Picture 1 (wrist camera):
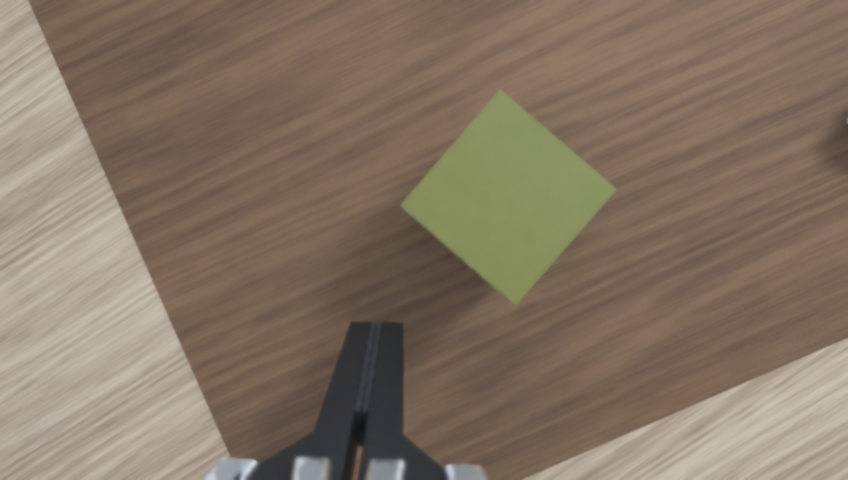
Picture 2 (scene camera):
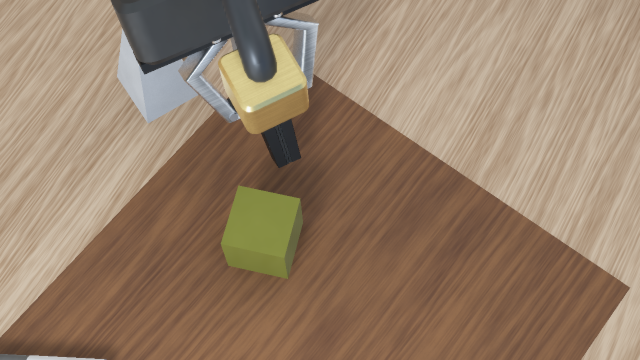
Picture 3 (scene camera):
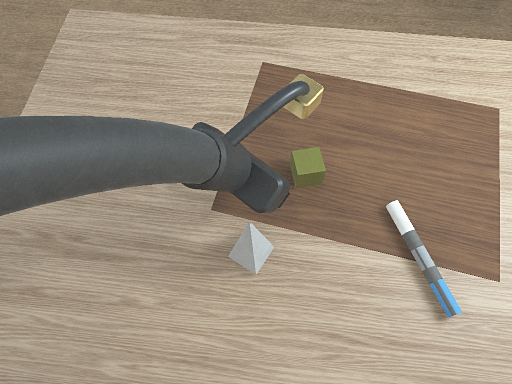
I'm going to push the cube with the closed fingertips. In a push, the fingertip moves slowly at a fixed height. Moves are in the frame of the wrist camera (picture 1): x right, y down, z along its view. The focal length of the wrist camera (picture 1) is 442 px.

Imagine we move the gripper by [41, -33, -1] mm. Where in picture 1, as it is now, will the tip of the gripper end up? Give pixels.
[527, 221]

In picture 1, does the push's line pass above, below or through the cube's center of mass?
Below it

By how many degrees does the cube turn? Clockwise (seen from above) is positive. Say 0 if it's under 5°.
-46

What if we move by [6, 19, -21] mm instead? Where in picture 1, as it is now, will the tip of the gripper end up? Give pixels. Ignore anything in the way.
[393, 441]

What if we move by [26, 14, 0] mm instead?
[469, 389]
